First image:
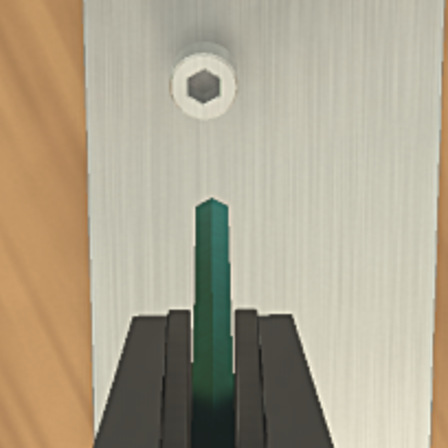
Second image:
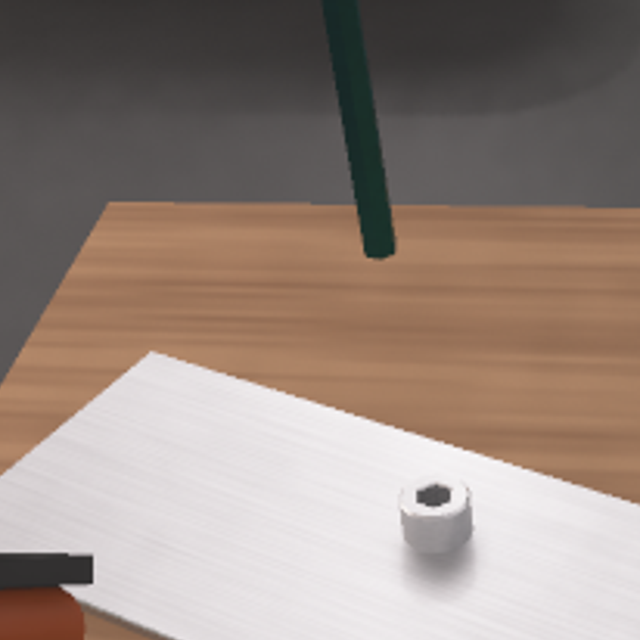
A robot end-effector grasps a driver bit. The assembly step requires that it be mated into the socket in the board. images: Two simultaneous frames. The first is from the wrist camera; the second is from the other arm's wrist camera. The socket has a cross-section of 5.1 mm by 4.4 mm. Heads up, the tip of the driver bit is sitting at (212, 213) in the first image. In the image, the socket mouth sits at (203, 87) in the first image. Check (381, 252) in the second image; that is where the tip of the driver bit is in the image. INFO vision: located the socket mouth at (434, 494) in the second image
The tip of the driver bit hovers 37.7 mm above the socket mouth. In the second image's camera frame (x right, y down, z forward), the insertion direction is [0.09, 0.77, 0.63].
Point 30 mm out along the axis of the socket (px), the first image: (199, 163)
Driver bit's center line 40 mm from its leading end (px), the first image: (213, 405)
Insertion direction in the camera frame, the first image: [0.00, -0.24, 0.97]
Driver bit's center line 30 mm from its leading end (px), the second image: (342, 17)
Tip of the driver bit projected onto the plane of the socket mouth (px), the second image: (407, 494)
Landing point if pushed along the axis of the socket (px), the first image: (214, 109)
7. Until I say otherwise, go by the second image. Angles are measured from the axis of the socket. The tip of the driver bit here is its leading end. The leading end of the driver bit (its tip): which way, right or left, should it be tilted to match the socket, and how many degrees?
Left, 3°
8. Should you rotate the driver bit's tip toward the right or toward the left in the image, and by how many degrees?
Toward the left, 3°
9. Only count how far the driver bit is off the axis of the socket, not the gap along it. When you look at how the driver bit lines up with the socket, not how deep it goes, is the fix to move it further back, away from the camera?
No
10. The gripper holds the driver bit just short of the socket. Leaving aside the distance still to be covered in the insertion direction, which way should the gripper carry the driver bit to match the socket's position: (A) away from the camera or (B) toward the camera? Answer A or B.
B
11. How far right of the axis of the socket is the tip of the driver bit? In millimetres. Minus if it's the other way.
-3.5
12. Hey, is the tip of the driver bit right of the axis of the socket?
No
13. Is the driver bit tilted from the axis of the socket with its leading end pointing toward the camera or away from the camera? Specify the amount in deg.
Toward, 1 deg
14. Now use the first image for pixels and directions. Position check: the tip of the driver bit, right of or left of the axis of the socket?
Right
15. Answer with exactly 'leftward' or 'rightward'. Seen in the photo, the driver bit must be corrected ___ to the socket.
leftward
